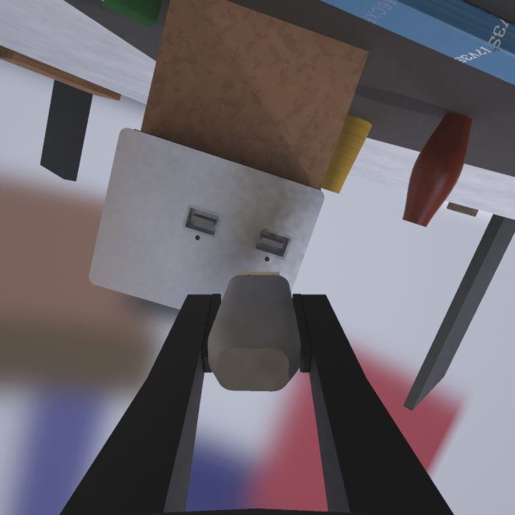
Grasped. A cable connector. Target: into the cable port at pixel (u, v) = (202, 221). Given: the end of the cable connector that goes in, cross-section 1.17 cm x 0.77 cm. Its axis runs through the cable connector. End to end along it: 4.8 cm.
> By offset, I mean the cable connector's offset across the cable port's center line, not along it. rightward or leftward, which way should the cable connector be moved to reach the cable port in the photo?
leftward

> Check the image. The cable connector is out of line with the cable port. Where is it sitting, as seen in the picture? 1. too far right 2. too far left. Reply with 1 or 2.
1

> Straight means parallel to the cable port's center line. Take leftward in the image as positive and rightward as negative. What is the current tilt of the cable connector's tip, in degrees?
-2°

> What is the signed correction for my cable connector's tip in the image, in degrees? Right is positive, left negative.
-2°

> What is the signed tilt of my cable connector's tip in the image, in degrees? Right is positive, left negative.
2°

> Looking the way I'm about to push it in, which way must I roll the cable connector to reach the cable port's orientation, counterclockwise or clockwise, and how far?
Clockwise, 18°.

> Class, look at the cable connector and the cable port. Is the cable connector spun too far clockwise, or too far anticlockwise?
anticlockwise

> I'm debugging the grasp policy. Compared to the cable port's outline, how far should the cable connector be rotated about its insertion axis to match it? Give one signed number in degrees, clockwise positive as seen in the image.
18°

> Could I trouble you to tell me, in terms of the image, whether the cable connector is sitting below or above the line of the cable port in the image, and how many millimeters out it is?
Below, 13 mm
